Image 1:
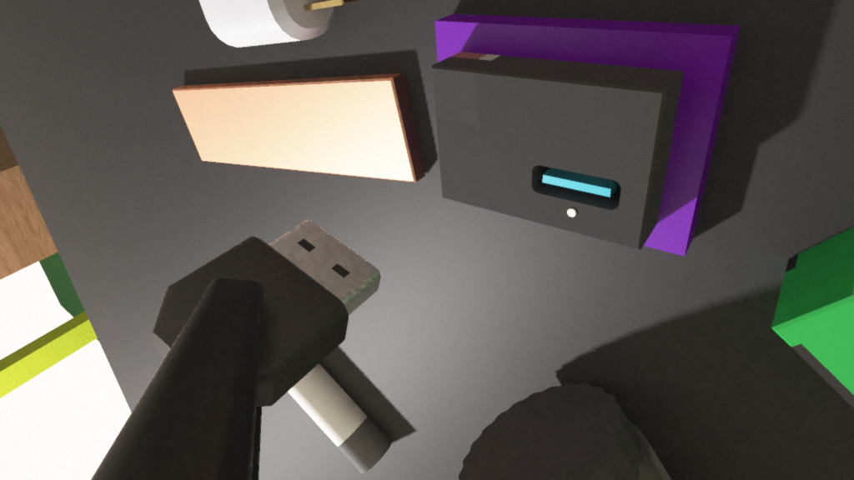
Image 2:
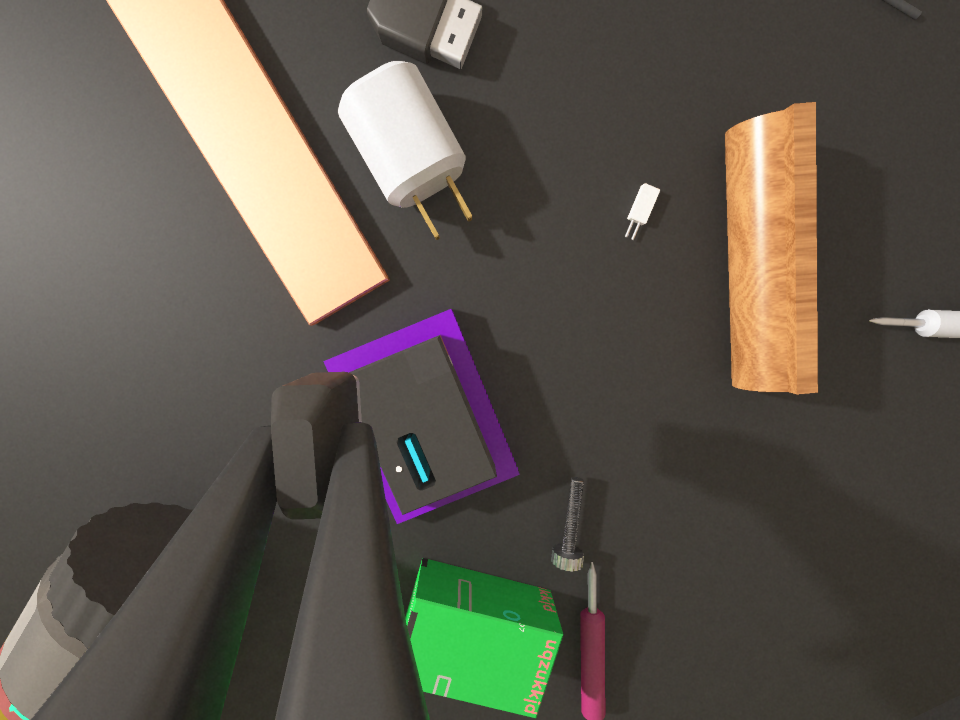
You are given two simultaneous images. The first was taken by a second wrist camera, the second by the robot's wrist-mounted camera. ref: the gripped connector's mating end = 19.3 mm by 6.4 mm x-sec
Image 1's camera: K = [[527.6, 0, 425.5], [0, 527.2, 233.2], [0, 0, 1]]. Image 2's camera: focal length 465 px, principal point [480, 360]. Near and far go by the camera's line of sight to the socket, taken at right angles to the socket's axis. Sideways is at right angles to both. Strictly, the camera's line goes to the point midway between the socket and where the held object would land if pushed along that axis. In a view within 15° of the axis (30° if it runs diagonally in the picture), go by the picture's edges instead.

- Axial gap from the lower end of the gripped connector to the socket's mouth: 43.9 mm
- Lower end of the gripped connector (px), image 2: [348, 416]
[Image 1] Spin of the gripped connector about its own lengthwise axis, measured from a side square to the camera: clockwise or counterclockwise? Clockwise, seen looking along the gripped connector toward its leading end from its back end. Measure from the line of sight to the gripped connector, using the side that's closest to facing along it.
Counterclockwise
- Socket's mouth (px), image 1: [573, 187]
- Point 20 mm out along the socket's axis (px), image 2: [408, 484]
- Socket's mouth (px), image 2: [416, 461]
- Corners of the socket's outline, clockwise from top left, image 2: [394, 439], [414, 431], [437, 484], [418, 492]
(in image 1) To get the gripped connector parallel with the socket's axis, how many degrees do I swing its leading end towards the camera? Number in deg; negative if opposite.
0
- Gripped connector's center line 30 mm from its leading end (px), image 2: [303, 456]
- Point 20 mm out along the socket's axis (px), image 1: [532, 231]
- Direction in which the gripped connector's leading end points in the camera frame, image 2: [-0.03, -0.11, 0.99]
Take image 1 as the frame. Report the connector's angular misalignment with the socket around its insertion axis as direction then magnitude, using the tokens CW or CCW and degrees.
CW 20
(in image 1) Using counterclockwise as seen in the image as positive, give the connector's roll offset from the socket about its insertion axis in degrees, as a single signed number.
-20
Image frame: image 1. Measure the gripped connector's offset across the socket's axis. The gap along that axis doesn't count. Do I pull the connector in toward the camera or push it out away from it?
Pull it in toward the camera, 19.1 mm.
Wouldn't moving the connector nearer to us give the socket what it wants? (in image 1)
Yes
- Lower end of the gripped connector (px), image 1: [342, 254]
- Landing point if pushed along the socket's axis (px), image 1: [463, 163]
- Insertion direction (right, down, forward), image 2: [-0.03, -0.11, 0.99]
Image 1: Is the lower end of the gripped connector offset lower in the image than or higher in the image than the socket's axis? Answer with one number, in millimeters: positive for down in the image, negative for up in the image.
-20.8
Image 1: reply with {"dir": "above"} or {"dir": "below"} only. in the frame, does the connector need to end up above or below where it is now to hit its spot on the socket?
{"dir": "below"}
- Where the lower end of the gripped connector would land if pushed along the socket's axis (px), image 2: [382, 385]
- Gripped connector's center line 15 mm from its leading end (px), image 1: [282, 298]
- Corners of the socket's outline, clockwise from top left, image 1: [532, 163], [621, 181], [618, 211], [531, 191]
